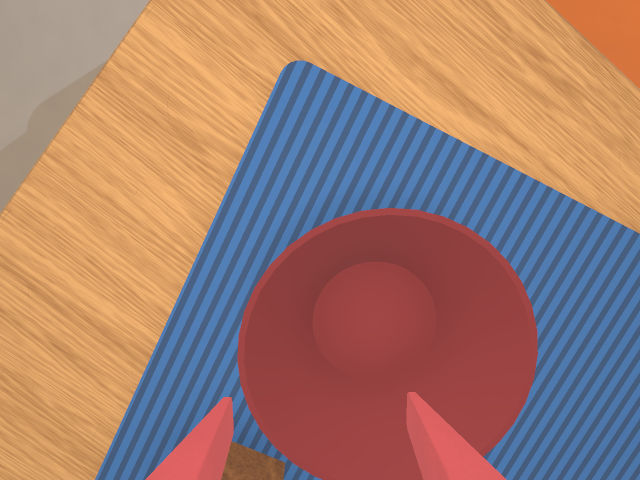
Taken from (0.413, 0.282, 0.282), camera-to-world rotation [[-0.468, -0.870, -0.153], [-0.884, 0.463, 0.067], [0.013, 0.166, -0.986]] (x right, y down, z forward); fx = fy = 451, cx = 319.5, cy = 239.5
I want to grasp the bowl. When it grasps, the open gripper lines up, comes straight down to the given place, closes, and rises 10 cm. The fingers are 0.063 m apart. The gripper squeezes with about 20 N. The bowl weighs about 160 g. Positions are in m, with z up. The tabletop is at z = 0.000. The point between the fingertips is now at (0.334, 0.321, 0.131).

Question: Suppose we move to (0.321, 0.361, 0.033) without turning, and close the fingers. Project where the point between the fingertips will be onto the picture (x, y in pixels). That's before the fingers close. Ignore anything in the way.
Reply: (267, 367)

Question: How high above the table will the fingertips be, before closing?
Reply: 0.033 m

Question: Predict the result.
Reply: It swings in the fingers, since they grip too far from its center of mass.
